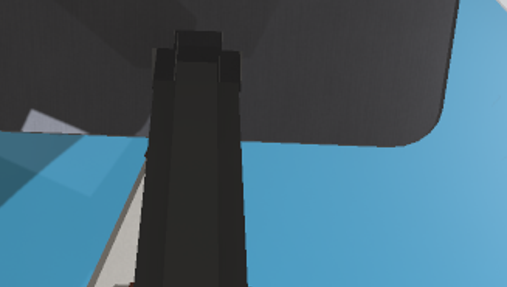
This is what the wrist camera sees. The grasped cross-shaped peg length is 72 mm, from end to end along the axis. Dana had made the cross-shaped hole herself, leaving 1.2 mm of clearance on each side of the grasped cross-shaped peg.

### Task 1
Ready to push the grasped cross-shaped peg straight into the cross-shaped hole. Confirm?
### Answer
Yes. It's lined up and straight, so guide it straight in.

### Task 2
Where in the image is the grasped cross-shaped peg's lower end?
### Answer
(195, 96)

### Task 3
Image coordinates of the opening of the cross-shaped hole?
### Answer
(197, 70)

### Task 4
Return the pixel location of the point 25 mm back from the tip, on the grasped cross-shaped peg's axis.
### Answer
(193, 168)

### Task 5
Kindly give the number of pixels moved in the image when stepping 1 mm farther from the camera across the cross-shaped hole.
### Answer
3.9

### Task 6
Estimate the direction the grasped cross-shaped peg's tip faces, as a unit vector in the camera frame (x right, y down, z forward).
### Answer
[0.04, -0.42, 0.91]

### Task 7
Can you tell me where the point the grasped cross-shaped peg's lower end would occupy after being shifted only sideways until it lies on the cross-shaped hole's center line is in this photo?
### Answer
(195, 96)

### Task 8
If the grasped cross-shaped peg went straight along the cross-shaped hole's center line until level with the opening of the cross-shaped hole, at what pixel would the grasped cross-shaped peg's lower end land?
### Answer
(197, 69)

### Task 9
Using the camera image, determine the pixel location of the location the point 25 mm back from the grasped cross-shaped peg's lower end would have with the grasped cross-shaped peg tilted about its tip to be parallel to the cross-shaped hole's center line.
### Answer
(192, 169)
